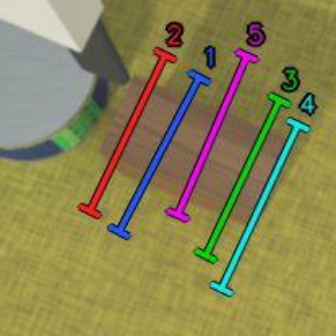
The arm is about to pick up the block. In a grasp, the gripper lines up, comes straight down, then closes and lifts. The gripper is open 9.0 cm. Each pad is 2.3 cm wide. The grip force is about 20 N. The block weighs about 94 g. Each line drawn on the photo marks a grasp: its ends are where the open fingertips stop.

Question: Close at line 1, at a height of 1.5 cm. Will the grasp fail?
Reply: No.
